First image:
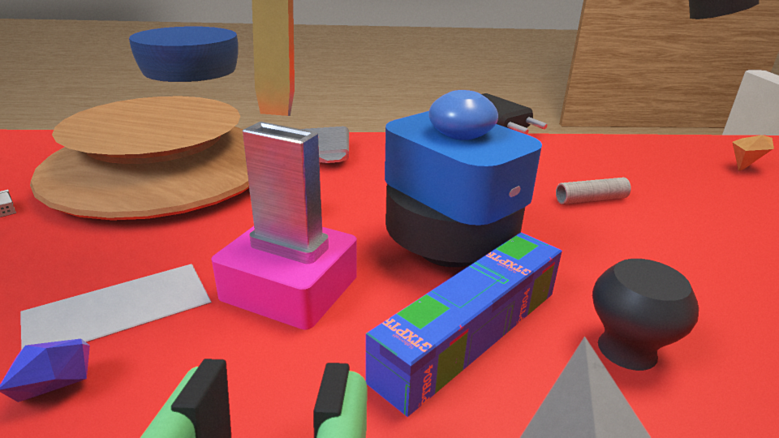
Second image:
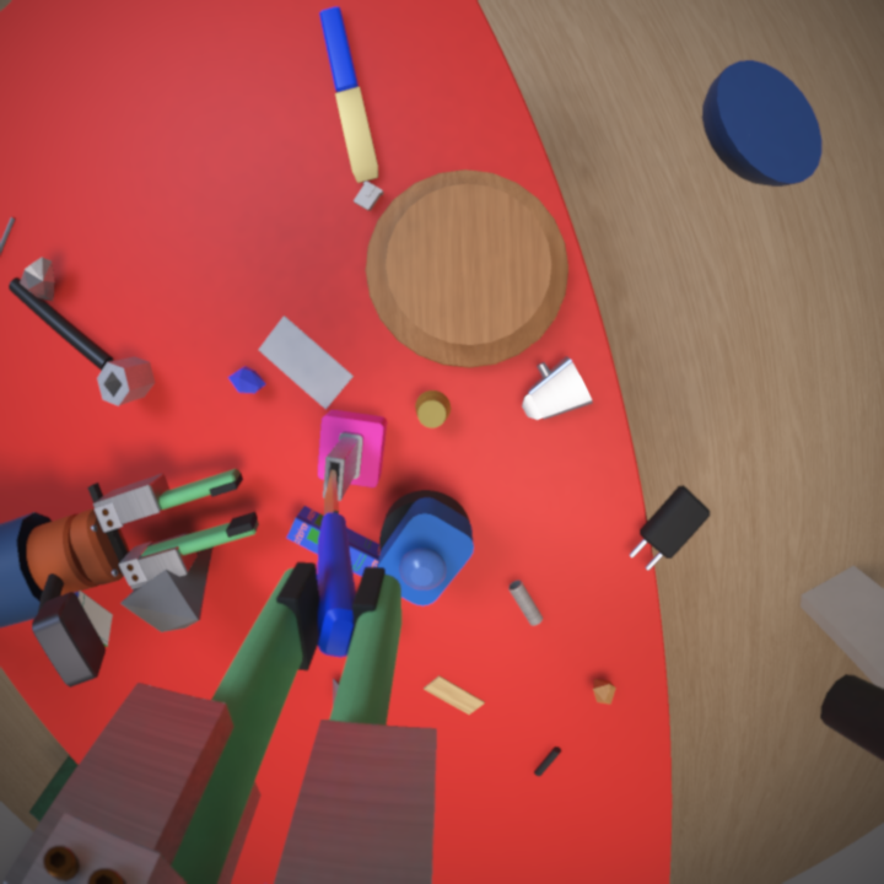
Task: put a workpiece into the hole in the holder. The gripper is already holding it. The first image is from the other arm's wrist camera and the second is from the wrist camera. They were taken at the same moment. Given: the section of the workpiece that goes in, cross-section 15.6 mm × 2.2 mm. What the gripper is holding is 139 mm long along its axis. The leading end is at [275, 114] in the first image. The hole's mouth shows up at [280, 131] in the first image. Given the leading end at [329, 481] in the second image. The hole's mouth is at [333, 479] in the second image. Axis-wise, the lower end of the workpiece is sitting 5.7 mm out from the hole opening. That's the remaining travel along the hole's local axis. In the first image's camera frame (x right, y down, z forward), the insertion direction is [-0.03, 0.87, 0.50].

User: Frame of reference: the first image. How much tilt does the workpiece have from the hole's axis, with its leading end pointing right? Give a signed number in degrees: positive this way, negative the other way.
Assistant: -3
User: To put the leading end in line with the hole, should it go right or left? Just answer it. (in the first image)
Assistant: Right
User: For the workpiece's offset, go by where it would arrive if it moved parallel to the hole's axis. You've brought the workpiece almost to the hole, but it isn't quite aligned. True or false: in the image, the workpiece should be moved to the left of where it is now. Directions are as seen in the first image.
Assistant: False
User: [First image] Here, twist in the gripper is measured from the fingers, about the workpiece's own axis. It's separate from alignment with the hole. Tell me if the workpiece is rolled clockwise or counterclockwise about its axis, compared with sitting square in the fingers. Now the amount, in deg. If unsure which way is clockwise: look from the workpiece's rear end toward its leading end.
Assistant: Clockwise, 16°
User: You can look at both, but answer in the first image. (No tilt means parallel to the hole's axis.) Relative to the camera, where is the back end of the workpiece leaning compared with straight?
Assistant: Away from the camera
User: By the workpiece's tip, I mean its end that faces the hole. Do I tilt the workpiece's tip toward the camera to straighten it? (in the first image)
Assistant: No.
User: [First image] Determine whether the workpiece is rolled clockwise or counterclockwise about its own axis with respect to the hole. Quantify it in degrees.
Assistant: Clockwise, 10°
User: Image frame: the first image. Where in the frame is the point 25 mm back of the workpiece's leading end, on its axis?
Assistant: [272, 33]
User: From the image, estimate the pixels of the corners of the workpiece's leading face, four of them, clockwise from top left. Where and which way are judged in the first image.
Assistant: [260, 113], [262, 113], [290, 115], [287, 115]
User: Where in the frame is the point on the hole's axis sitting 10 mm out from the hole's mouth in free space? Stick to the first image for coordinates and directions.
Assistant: [277, 101]
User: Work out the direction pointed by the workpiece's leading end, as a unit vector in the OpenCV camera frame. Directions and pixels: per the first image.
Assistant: [-0.03, 0.97, 0.25]
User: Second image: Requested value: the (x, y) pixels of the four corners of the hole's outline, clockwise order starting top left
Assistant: [330, 462], [339, 463], [336, 496], [327, 494]
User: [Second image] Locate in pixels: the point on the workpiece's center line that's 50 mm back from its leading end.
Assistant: [331, 514]
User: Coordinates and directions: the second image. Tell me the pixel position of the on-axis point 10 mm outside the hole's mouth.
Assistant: [328, 486]
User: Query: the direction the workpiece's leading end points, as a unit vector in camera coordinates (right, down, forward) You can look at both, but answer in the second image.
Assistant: [-0.24, -0.20, 0.95]
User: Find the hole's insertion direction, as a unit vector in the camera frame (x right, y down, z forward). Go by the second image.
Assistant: [0.02, -0.27, 0.96]
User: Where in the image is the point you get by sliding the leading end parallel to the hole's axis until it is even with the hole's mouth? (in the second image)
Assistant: [332, 477]
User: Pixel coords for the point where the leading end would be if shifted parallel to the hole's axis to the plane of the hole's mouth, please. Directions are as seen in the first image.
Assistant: [276, 131]
